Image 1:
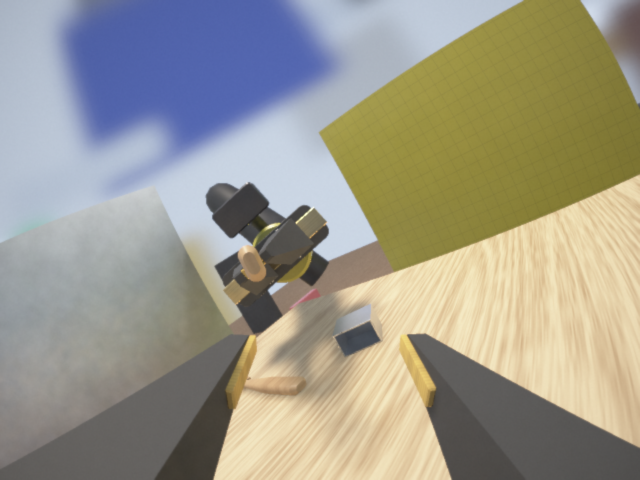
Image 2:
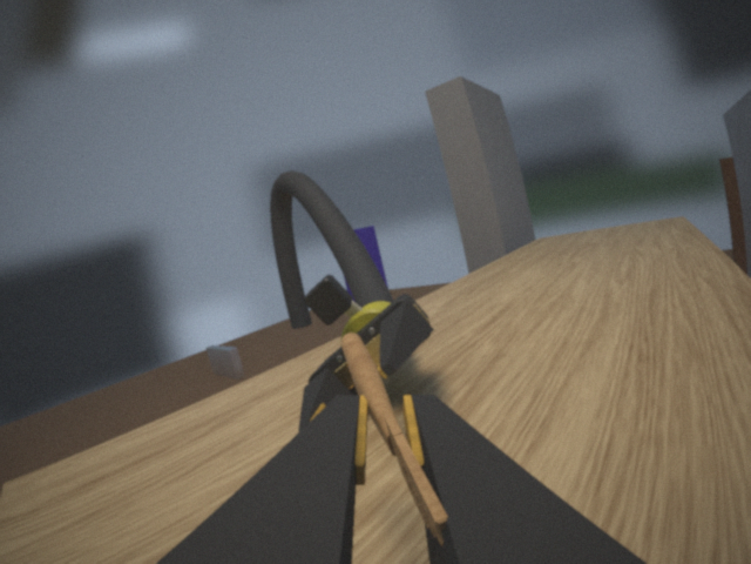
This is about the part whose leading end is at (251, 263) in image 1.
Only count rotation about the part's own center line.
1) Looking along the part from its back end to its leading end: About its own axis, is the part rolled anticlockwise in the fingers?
yes
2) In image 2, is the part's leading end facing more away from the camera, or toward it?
away
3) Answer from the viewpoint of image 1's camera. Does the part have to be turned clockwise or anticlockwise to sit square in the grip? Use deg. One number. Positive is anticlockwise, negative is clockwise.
16
